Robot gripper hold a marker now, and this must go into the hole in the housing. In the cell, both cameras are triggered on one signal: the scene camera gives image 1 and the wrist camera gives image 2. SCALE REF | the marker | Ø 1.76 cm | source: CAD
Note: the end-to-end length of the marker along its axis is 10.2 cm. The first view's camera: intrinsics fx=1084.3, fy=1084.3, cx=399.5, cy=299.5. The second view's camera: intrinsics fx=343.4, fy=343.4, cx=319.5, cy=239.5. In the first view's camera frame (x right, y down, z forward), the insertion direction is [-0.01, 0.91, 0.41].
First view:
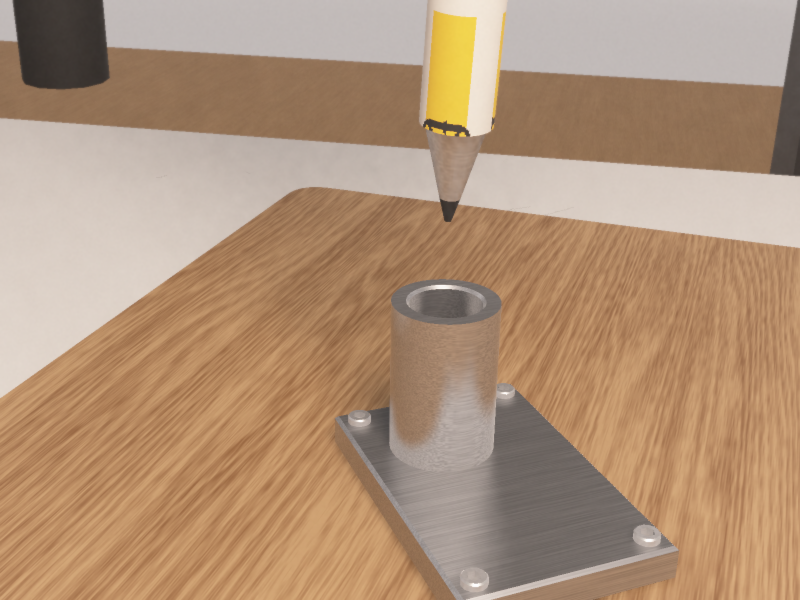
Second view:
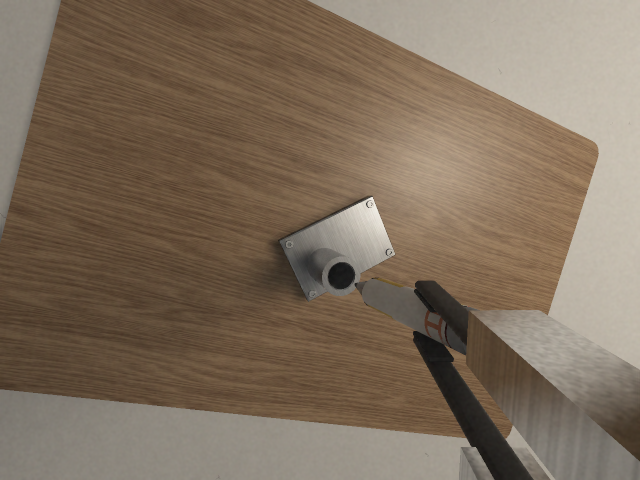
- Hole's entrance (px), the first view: x=446, y=300
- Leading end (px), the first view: x=447, y=220
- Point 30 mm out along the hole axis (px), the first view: x=450, y=188
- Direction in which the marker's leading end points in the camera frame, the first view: [-0.06, 0.87, 0.49]
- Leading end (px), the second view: x=355, y=284
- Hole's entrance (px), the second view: x=341, y=276
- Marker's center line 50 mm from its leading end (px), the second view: x=400, y=303
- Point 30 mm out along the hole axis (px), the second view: x=357, y=287
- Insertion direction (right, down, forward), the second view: [-0.27, -0.12, 0.95]
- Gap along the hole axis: 22.3 mm
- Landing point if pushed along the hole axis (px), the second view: x=343, y=276
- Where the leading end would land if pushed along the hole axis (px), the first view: x=445, y=303
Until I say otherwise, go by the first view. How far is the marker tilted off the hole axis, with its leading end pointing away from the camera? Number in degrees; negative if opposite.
5
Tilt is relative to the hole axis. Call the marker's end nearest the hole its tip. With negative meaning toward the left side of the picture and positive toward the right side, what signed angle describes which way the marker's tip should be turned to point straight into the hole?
+3°
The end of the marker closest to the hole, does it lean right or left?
It leans left.
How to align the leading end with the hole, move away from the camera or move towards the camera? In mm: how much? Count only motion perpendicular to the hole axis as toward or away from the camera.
Away, 1.5 mm
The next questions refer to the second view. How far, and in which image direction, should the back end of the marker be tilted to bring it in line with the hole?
5° to the left
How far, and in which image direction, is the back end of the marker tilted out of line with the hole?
5° to the right
